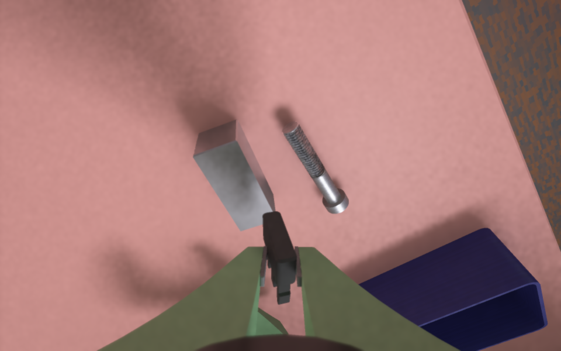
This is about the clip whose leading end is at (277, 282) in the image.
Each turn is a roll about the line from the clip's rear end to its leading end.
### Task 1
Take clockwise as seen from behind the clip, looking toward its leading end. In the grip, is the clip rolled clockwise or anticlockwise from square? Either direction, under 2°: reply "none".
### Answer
anticlockwise
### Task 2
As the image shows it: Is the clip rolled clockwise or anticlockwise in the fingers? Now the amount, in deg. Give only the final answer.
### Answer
anticlockwise, 15°
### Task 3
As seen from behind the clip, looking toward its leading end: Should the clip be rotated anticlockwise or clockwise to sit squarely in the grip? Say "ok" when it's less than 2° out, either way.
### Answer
clockwise
